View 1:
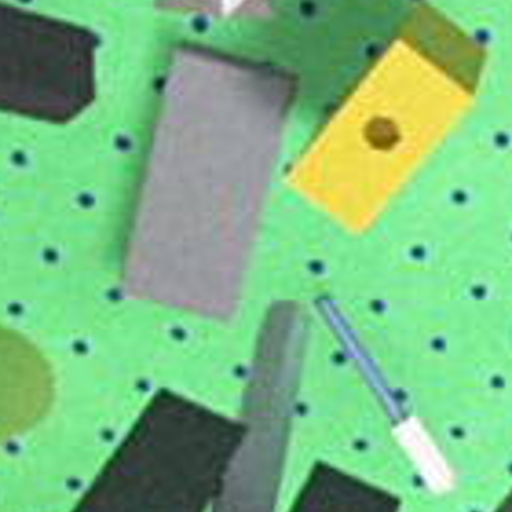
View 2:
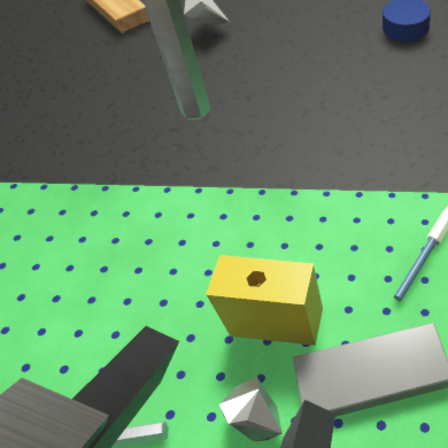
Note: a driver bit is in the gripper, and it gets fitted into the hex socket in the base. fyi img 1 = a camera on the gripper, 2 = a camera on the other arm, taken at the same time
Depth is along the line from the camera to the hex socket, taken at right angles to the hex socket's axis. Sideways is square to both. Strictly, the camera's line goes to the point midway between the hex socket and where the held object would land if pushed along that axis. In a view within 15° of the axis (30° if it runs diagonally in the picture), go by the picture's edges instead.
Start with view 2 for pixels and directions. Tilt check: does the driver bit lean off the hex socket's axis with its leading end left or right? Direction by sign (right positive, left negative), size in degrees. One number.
-3.5
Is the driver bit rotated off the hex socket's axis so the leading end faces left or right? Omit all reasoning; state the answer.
left
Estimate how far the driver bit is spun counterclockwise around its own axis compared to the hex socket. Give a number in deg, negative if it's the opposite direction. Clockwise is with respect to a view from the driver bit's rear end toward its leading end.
+12.5
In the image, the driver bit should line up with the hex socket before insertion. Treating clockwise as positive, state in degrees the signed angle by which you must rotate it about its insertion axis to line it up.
+12.5°
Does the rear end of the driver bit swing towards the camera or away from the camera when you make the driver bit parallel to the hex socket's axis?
towards
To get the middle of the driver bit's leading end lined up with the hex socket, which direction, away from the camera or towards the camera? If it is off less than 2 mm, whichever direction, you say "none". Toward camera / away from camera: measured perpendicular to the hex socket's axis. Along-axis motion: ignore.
none
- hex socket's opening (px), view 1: [381, 133]
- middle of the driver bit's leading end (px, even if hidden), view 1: [287, 318]
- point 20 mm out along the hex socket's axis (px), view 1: [366, 164]
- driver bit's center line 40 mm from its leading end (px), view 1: [252, 470]
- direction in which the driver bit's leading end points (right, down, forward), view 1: [-0.10, -0.42, 0.90]
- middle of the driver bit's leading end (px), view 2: [196, 112]
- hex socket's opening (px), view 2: [256, 278]
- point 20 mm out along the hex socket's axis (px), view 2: [245, 251]
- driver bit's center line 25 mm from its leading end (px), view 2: [168, 21]
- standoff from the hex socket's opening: 87.8 mm
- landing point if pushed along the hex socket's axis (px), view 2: [261, 279]
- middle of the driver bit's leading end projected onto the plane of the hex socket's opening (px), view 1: [376, 140]
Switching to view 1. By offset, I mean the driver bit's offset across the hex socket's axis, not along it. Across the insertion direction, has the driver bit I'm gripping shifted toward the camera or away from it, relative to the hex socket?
It has shifted away from the camera.
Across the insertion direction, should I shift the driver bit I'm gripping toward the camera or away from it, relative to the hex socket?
I should shift it toward the camera.
